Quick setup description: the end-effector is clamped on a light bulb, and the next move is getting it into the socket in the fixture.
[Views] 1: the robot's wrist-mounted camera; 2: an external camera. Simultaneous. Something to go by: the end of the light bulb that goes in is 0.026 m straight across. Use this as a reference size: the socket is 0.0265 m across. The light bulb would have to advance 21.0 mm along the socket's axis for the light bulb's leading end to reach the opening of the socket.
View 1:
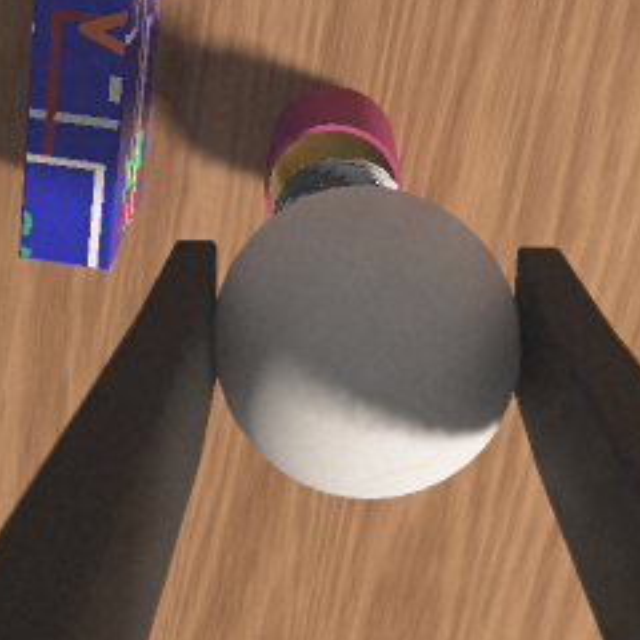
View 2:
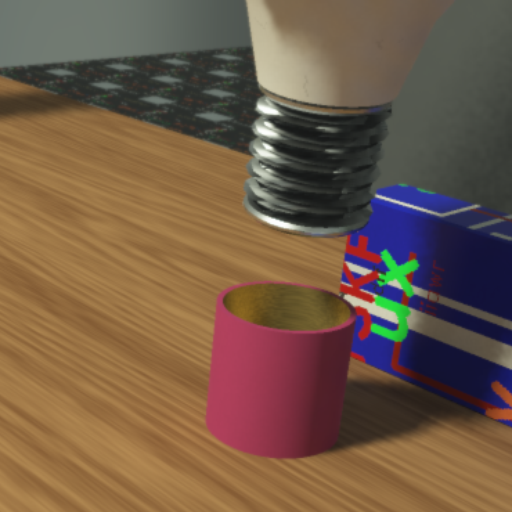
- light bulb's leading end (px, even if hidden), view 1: (338, 218)
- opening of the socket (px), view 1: (332, 190)
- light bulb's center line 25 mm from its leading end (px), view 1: (349, 265)
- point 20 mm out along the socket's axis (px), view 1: (332, 228)
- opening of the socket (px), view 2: (286, 305)
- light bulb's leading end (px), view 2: (305, 213)
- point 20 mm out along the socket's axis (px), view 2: (297, 214)
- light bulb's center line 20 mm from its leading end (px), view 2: (321, 116)
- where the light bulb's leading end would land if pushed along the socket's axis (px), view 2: (292, 310)
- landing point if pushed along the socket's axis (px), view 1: (338, 179)

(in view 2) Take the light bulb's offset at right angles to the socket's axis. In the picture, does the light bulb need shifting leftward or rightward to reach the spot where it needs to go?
It needs shifting leftward.

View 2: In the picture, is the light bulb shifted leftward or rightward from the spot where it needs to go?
It's shifted rightward.

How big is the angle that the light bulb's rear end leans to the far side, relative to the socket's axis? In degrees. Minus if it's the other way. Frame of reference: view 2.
-5.4

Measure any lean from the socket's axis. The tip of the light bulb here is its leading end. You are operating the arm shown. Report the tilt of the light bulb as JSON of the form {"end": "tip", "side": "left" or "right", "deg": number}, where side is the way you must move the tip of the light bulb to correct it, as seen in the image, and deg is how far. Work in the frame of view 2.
{"end": "tip", "side": "right", "deg": 2.3}

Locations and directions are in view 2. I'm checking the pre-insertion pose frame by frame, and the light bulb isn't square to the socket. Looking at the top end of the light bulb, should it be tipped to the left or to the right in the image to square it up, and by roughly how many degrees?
To the left, about 2.3°

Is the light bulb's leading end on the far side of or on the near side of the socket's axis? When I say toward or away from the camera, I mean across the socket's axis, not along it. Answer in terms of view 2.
near side

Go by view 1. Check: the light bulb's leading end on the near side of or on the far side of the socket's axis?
near side
